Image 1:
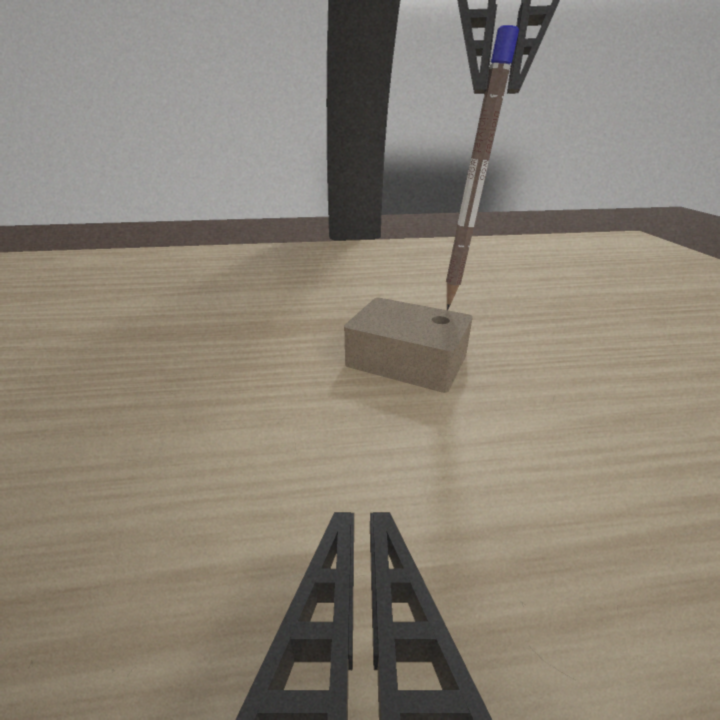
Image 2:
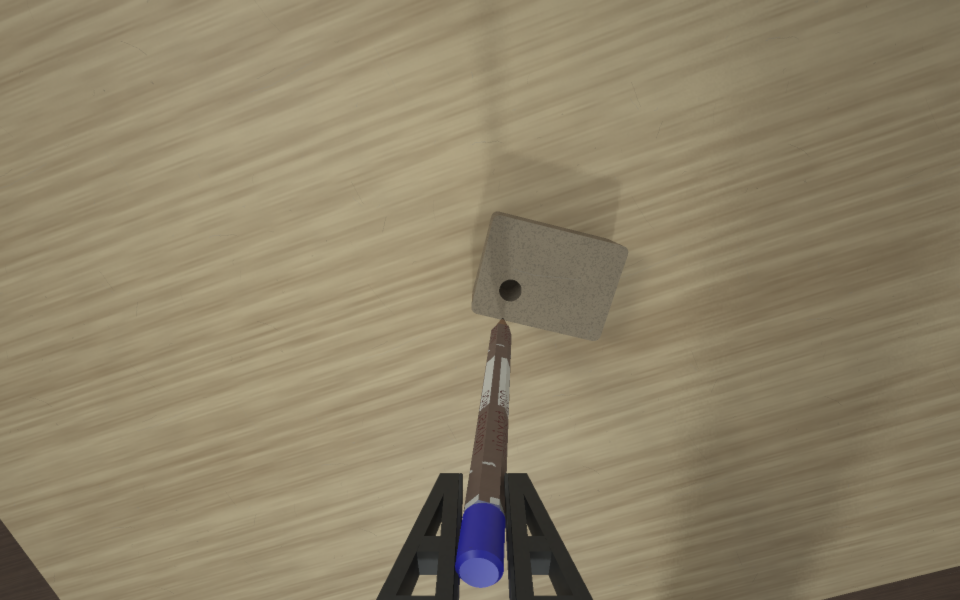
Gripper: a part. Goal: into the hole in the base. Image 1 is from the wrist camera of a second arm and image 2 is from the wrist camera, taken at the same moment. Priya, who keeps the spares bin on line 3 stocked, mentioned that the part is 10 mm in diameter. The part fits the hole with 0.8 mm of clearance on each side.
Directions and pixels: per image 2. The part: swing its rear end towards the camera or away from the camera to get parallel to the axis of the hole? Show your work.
Leading end at [502, 318]
50 mm back along its center line: [498, 361]
If it were straight, that would be at [508, 355]
The difference has a component of 3.8 px away from the camera
At about 2.27 px/mm, that's 3.8 / 2.27 = 1.7 mm
Its rear end leans asin(1.7 / 50) = 2° that way, so its leading end points towards the camera
=> Towards
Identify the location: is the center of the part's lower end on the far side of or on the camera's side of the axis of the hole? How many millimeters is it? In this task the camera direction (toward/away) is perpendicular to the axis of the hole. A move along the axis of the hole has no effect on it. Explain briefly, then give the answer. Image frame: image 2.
Image 2: leading end at [502, 318], hole at [510, 290]
Image 1: leading end at [447, 310], hole at [440, 320]
Let g be the gap along the axis, d the offset away from image 2's camera, and s the offset to the right in image 2
s ≈ -6.9 mm
In image 2 it looks 13.0 mm out along the axis: 0.25 g + 0.97 d + 0.06 s = 13.0
In image 1 it looks 7.0 mm out along the axis: 0.9 g + 0.43 d - 0.1 s = 7.0
Solving: g = 0.5 mm, d = 13.7 mm
=> Far side, 13.7 mm
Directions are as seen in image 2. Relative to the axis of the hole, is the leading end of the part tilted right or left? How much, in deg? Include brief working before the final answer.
Leading end at [502, 318]
50 mm back along its center line: [498, 361]
If it were straight, that would be at [508, 355]
The difference has a component of 11.1 px left
At about 2.44 px/mm, that's 11.1 / 2.44 = 4.5 mm
Its rear end leans asin(4.5 / 50) = 5° that way, so its leading end points right
=> Right, 5°
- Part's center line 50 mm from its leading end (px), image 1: [464, 233]
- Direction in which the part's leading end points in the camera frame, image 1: [-0.09, 0.86, 0.50]
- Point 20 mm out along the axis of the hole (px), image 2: [513, 300]
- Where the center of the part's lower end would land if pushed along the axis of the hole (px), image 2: [502, 318]
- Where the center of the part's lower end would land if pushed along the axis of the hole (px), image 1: [447, 310]
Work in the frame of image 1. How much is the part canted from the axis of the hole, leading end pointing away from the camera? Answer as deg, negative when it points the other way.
-3
